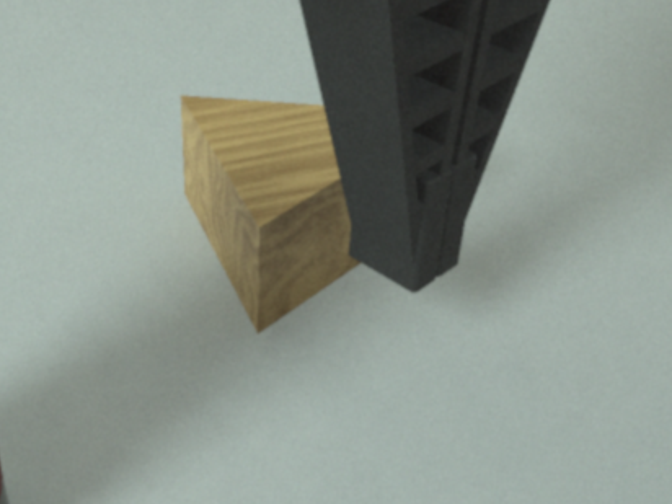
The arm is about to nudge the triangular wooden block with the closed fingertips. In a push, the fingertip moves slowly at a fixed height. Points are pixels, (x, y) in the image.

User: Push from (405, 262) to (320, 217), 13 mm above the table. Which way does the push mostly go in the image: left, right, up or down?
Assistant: left

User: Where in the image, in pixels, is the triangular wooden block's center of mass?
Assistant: (293, 194)

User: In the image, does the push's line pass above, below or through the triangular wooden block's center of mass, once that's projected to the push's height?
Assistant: Through it

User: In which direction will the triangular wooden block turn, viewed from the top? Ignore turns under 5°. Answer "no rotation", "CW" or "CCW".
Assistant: no rotation
